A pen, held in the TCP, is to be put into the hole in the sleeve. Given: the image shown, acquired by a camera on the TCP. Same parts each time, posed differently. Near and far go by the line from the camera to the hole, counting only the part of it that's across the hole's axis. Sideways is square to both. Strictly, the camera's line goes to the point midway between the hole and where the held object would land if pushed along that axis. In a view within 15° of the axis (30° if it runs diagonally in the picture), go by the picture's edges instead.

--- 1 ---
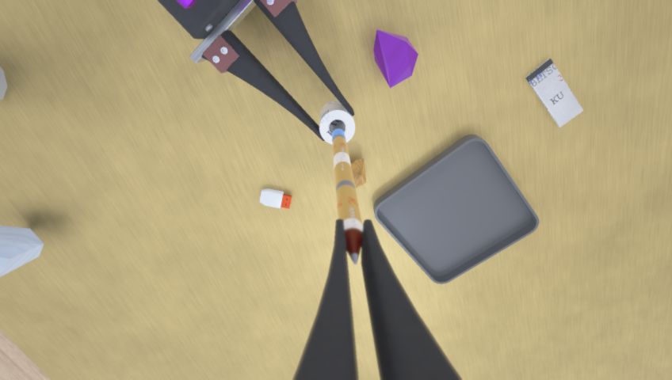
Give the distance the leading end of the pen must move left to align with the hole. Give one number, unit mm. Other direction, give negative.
0.0

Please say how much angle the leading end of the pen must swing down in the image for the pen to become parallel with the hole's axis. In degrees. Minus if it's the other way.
0

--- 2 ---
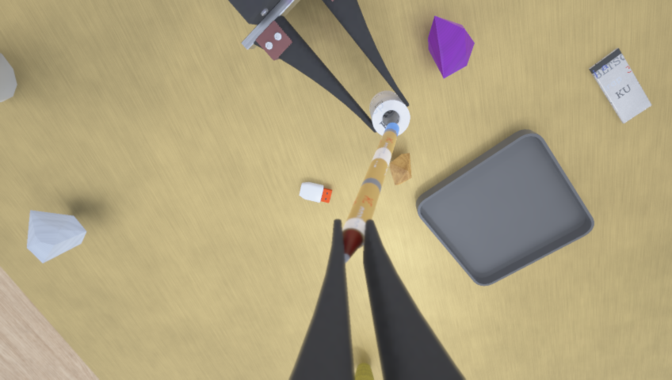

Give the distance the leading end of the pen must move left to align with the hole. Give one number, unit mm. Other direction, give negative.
-1.4

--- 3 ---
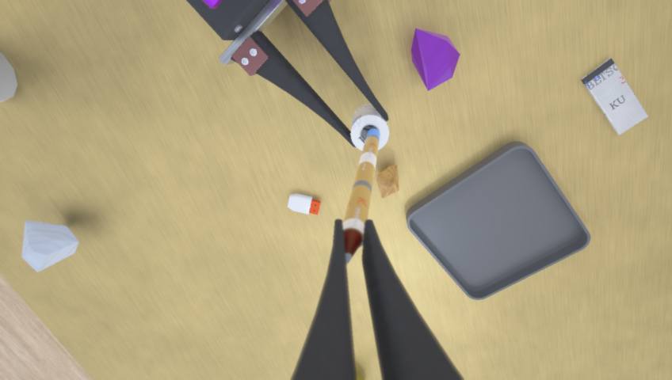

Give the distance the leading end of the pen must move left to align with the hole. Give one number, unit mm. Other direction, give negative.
2.4

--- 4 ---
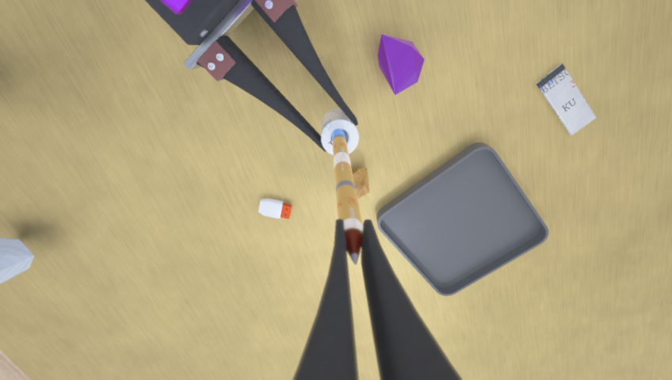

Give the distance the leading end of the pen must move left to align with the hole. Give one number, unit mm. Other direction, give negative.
-0.8

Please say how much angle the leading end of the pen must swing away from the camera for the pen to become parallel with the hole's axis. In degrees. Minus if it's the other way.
0

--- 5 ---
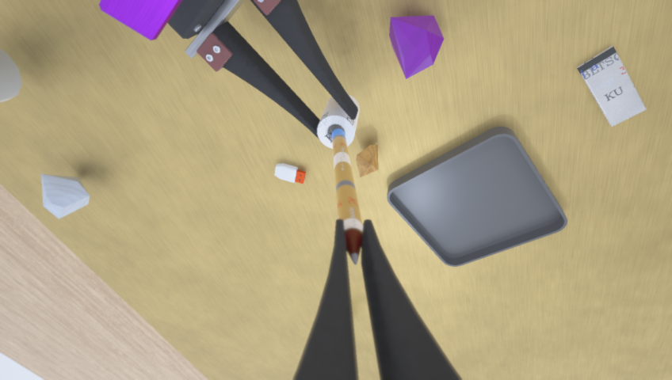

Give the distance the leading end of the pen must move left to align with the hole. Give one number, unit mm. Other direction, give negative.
2.0

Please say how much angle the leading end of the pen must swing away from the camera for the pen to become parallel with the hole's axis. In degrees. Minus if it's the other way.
-16

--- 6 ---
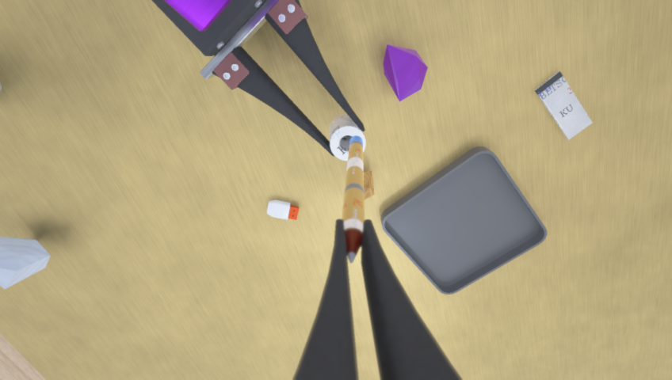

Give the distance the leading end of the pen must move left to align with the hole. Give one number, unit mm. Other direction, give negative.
5.9

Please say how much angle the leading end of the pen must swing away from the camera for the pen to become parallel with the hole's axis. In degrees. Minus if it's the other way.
-3

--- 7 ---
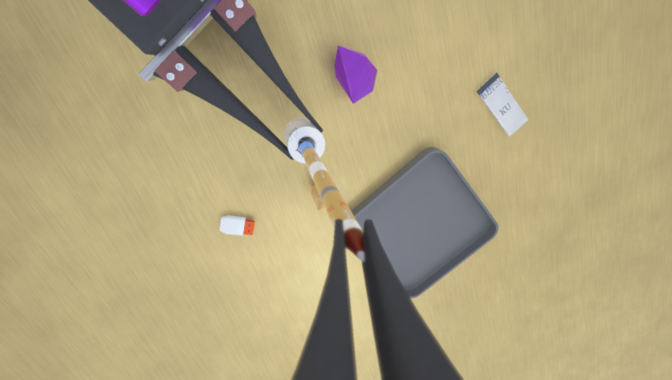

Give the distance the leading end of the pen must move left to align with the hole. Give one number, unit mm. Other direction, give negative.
-1.1

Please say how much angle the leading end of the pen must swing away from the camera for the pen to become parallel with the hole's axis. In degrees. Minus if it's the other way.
0

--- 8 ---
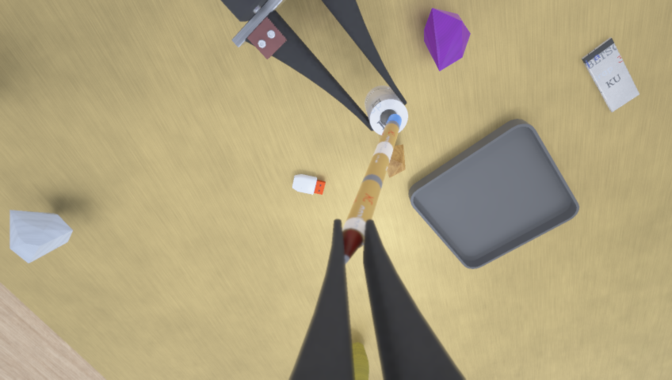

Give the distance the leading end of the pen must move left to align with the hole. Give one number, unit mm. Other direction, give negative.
3.0

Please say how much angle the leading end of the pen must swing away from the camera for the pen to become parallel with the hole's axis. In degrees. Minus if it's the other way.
-8
